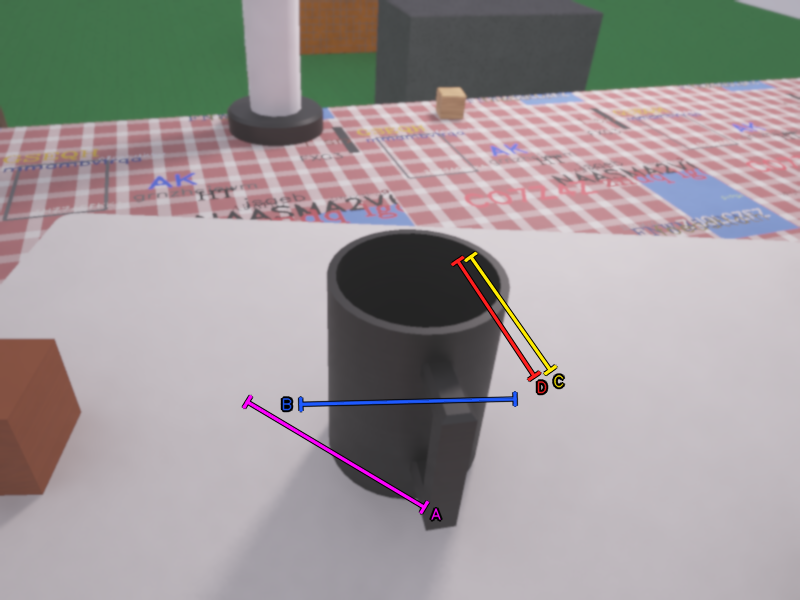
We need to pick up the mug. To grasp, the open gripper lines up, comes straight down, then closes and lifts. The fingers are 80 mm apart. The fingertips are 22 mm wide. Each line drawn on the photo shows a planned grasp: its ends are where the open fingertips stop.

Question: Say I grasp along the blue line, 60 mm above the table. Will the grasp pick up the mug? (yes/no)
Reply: yes

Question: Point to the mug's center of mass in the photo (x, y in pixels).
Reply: (412, 384)
